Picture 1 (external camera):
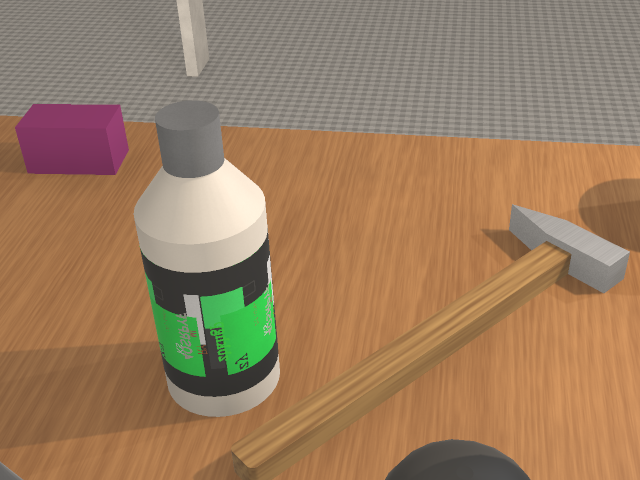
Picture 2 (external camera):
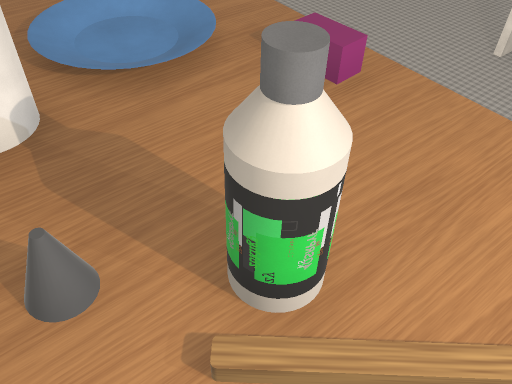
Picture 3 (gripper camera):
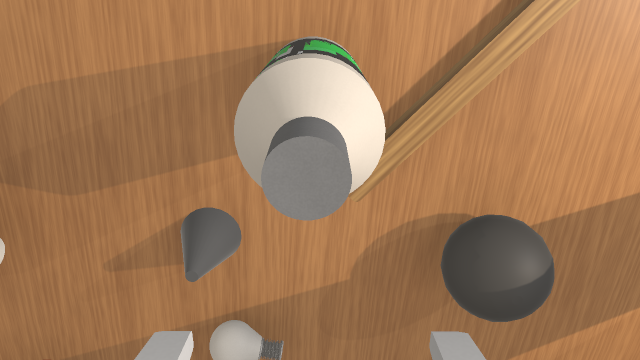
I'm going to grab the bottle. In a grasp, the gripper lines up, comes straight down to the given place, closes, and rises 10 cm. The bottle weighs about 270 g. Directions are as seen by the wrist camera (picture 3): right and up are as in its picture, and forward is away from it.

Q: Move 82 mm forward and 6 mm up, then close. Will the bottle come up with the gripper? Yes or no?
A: No
